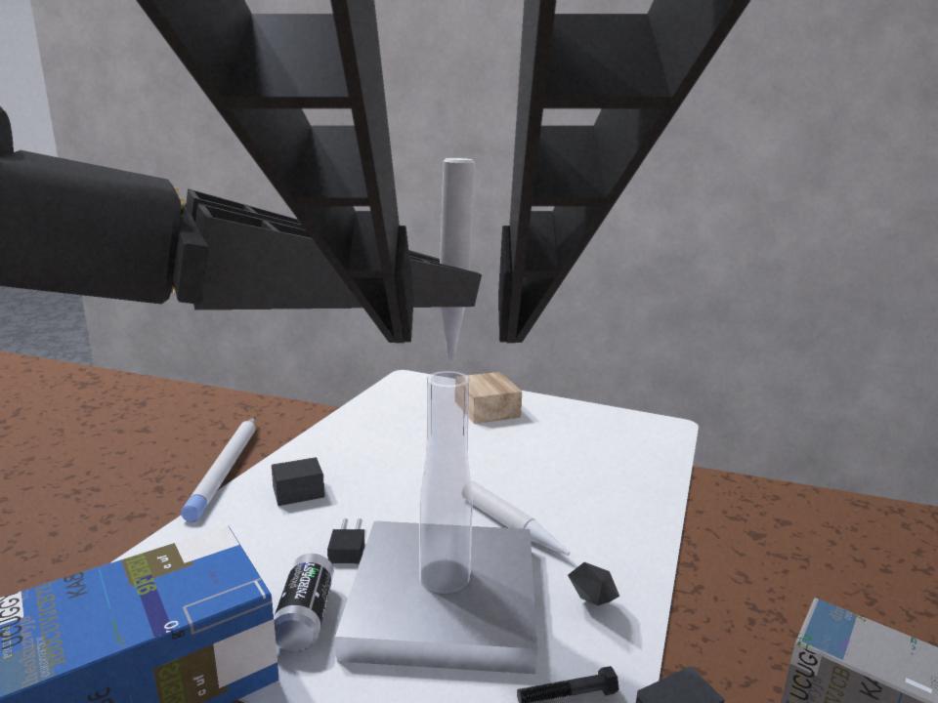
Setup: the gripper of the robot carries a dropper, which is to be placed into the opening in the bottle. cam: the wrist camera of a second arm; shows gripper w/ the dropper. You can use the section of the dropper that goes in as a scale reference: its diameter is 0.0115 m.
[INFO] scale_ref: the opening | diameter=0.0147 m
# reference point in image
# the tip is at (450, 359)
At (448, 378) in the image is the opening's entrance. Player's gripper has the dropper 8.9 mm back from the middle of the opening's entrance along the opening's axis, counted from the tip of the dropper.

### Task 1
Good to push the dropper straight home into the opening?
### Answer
Yes. It's lined up and straight, so slide it straight in.
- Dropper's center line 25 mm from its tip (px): (453, 302)
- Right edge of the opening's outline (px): (465, 379)
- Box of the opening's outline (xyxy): [431, 372, 465, 385]
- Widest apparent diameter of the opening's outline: 34 px
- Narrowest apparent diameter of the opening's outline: 13 px
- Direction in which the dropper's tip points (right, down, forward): [-0.05, 0.94, 0.35]
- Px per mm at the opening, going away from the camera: 0.9
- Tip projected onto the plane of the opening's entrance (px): (450, 379)
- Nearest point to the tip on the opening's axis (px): (448, 359)
